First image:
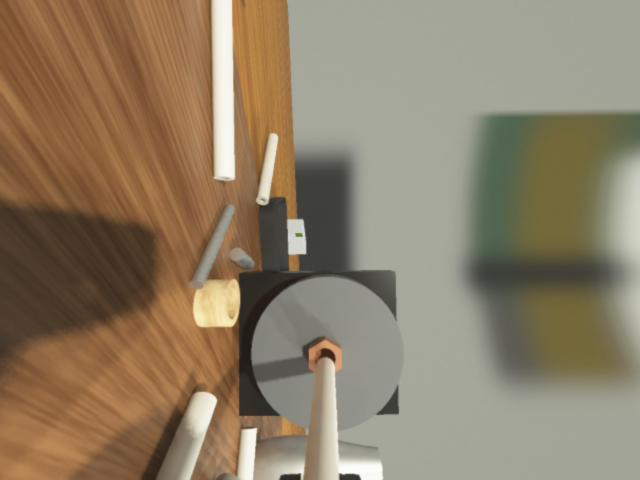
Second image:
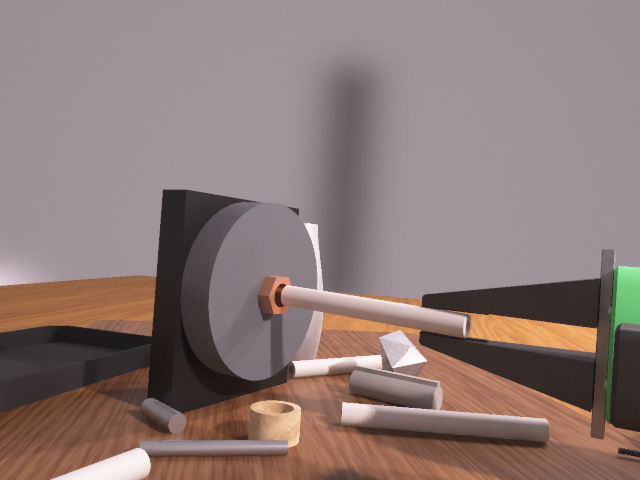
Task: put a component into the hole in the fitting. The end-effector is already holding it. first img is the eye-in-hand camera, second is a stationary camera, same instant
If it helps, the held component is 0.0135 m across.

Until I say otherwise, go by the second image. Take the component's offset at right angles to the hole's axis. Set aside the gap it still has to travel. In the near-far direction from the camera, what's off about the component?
It's too far from the camera.

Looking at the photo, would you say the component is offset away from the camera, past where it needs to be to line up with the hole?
Yes

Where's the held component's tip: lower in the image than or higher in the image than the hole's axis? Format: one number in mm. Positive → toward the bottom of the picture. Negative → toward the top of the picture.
-1

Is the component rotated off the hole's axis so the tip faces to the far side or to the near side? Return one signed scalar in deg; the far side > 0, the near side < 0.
1

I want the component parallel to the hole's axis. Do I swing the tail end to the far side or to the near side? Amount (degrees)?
Far side, 1°

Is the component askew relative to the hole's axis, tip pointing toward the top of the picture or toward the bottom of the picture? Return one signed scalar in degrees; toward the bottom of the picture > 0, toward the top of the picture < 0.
-2

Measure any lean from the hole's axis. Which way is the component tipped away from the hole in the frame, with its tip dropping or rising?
rising
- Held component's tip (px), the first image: (325, 366)
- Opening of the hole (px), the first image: (325, 358)
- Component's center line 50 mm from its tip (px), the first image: (323, 405)
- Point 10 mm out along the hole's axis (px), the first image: (325, 364)
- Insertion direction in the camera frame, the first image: [0.00, 0.04, 1.00]
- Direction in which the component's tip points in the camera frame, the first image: [0.03, 0.06, 1.00]
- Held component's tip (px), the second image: (286, 295)
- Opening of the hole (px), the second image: (281, 295)
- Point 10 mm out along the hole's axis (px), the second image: (293, 297)
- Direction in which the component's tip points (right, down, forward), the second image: [-0.84, -0.08, 0.54]
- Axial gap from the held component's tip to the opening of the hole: 0 mm
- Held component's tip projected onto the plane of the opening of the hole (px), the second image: (286, 295)
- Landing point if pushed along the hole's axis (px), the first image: (325, 366)

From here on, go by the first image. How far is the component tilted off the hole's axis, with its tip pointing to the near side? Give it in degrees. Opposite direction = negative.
-1
